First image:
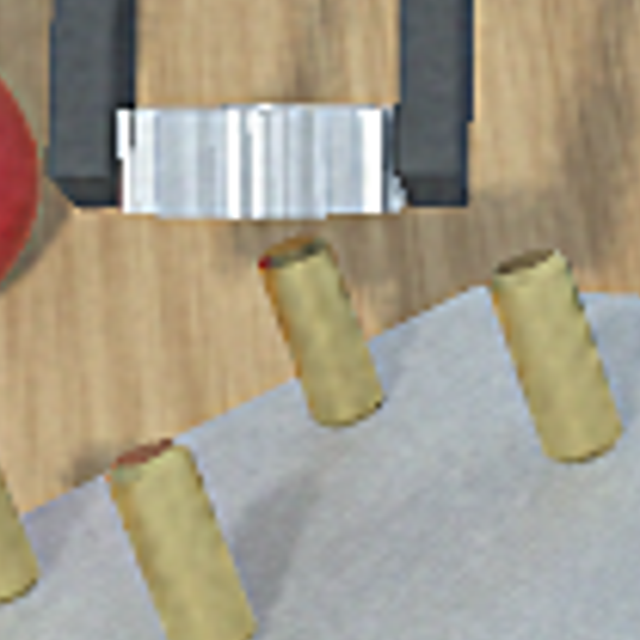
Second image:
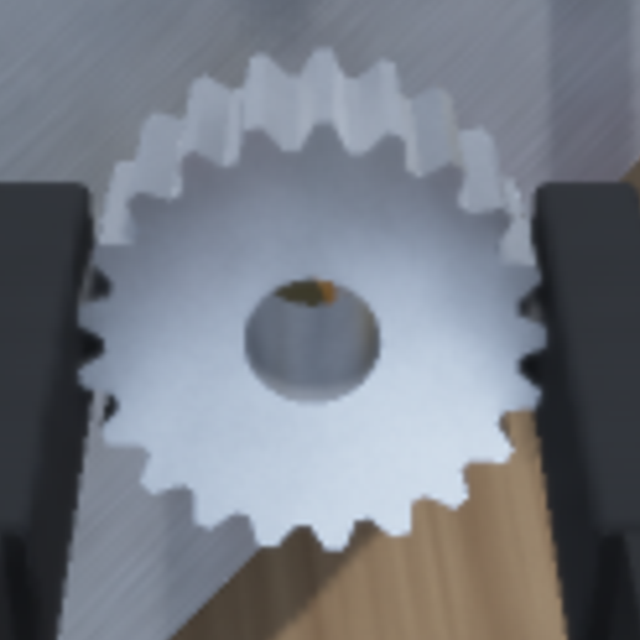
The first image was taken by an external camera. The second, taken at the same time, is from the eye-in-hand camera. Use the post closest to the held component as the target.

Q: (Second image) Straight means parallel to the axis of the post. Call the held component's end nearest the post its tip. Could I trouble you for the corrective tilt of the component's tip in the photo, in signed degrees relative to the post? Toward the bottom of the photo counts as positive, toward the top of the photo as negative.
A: +12°
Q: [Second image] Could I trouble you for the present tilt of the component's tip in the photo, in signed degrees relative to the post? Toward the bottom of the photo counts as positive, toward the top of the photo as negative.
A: -12°
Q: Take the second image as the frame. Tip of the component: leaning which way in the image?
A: Right
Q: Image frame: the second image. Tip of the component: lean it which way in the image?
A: Left
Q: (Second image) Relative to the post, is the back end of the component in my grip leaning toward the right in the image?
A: No
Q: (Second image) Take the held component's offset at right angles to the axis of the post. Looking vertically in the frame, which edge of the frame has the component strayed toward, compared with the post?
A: The top edge
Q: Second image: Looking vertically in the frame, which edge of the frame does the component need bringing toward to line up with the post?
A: The bottom edge
